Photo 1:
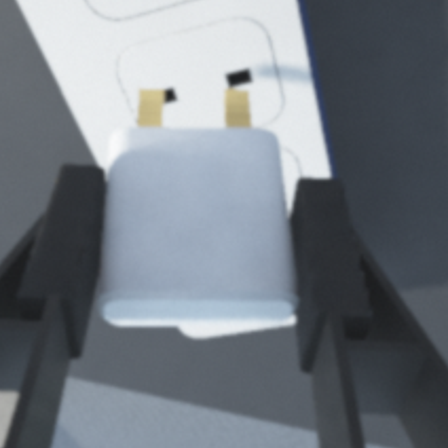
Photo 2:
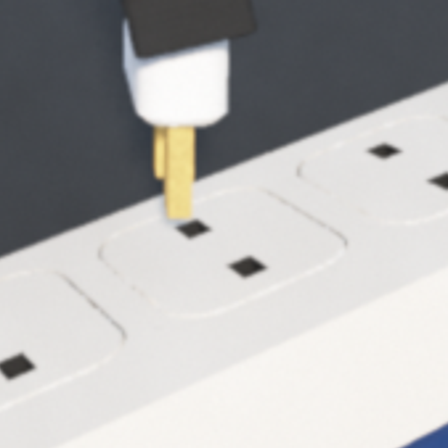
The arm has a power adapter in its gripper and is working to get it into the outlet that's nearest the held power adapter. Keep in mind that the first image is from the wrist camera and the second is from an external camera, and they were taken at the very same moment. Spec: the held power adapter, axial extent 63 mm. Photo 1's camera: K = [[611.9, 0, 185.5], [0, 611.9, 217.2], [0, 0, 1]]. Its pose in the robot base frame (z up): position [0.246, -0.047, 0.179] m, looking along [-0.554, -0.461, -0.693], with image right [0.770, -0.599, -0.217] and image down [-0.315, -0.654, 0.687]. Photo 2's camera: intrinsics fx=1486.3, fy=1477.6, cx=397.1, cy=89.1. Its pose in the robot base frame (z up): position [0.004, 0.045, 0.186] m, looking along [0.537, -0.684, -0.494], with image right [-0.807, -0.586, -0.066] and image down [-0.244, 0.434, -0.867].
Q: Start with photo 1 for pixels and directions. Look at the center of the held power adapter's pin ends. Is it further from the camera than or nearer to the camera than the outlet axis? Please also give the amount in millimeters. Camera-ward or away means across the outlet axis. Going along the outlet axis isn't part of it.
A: Nearer, 5.8 mm
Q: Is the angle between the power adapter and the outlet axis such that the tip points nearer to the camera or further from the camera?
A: Nearer
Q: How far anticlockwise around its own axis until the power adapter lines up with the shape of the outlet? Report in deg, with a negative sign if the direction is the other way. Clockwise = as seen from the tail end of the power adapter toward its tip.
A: 19
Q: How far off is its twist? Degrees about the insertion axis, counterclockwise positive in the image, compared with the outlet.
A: -19
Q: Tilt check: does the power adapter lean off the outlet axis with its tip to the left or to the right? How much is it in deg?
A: Left, 4 deg
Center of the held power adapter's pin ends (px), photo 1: [193, 93]
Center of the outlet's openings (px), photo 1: [201, 87]
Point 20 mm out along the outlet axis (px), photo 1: [198, 126]
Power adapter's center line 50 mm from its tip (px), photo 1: [197, 257]
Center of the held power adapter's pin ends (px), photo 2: [172, 192]
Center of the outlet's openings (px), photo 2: [219, 247]
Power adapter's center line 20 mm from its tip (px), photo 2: [173, 81]
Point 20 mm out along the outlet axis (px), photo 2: [195, 145]
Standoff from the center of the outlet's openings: 13.2 mm
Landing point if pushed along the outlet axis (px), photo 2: [188, 259]
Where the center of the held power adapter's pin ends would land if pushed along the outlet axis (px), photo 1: [195, 68]
